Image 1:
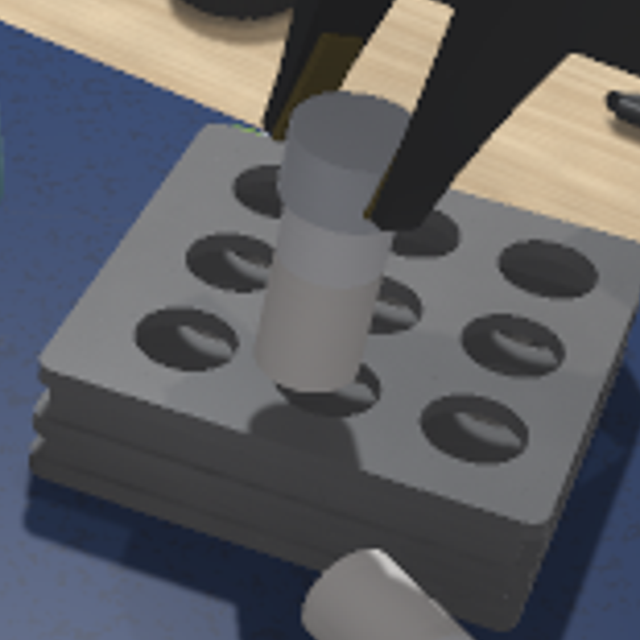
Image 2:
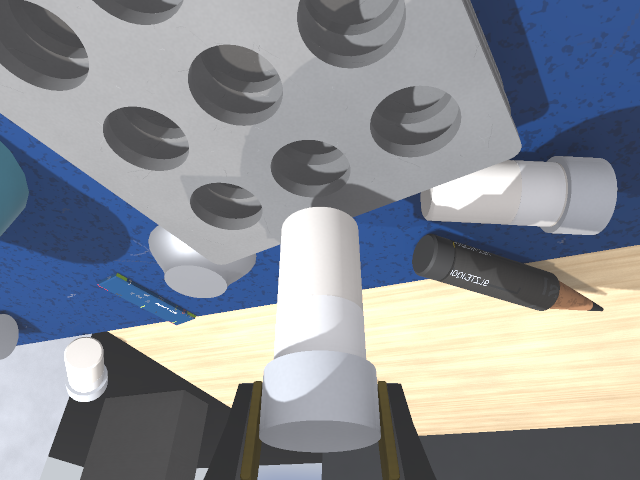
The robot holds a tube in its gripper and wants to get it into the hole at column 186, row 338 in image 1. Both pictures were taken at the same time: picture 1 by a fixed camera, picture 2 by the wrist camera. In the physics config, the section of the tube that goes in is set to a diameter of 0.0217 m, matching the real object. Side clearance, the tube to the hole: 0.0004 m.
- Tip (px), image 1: [305, 361]
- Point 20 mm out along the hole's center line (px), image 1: [198, 262]
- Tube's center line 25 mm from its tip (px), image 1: [328, 264]
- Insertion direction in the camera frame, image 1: [-0.05, 0.74, 0.67]
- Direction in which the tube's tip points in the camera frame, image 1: [-0.06, 0.71, 0.70]
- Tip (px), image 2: [320, 228]
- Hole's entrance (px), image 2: [226, 207]
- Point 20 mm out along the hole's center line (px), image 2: [215, 260]
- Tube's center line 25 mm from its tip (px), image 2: [320, 306]
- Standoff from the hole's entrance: 12.1 mm
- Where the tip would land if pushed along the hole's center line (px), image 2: [321, 197]
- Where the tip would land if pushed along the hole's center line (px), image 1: [296, 407]
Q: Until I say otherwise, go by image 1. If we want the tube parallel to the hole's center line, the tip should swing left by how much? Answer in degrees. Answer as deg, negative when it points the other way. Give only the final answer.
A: -1
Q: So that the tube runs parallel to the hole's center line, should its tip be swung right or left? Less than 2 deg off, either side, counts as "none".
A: none
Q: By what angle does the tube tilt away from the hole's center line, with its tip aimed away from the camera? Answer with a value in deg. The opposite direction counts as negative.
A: +2
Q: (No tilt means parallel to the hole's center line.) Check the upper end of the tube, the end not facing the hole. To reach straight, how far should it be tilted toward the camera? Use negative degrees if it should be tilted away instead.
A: -2°
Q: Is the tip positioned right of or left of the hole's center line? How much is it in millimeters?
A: 25.2 mm right
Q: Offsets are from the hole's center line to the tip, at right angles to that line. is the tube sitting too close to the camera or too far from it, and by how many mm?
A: too close to the camera, 17.1 mm
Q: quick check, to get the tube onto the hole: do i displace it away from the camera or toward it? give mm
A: away from the camera, 17.1 mm
